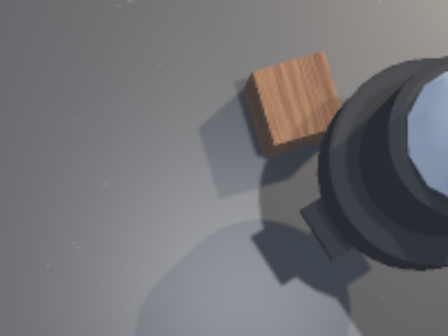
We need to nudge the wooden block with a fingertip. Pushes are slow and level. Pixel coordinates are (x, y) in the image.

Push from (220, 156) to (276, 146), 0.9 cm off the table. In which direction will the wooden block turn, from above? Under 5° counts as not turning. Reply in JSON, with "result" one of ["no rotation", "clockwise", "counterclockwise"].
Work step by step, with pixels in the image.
In the image, it goes mostly right.
The center of mass is at (293, 106). Projected to the push's height, it's at (289, 111).
The push's line passes below the center of mass.
Pushing right, below the center of mass, turns it counterclockwise.
Answer: {"result": "counterclockwise"}
